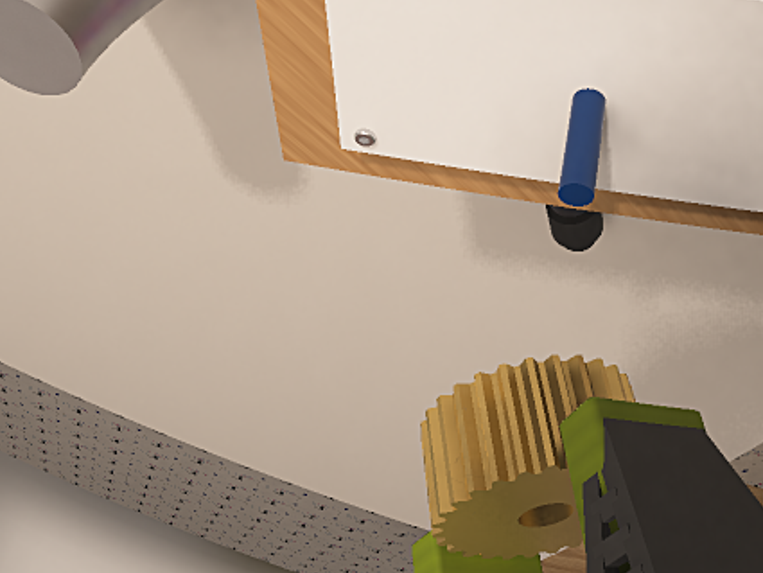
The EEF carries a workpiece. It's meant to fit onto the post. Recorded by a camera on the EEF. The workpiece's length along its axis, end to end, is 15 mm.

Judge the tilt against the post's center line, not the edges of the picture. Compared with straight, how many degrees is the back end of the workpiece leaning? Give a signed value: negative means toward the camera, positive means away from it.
-6°
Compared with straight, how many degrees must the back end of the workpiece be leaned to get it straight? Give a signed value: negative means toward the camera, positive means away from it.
+6°
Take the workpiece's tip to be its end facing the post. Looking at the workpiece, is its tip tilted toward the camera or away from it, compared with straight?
away
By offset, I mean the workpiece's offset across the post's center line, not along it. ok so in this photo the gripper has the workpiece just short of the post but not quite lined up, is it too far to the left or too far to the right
too far to the left
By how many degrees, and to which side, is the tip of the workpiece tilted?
20° to the left
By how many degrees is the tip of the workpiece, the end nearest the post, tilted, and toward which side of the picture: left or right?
20° to the left
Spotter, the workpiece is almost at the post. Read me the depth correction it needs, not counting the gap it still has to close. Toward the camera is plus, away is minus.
-6.6 mm
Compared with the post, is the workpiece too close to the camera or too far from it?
Too close
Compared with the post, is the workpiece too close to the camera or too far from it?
Too close
